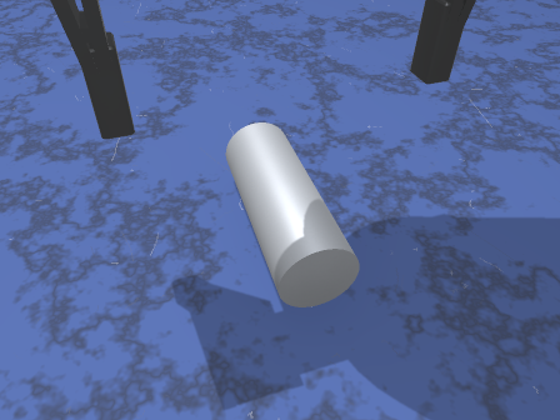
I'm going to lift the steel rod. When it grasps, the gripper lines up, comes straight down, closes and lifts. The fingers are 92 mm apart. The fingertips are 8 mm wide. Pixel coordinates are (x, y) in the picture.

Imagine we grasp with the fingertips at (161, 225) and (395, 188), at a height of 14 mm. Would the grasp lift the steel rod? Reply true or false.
true
